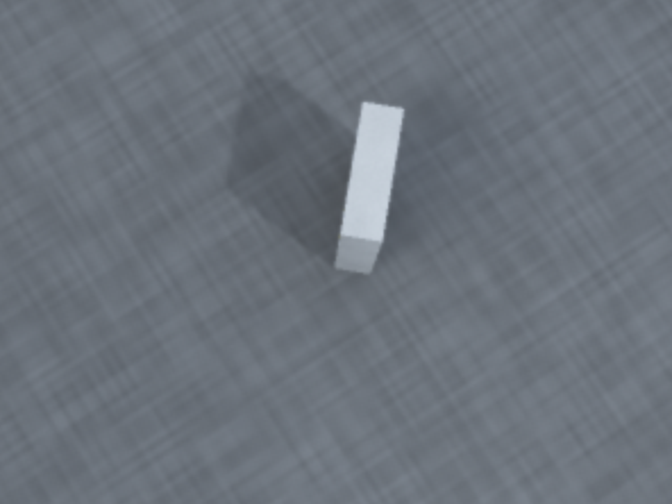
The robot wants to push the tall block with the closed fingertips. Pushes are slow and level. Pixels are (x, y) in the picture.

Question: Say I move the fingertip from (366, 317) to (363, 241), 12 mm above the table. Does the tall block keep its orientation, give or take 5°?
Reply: Yes.
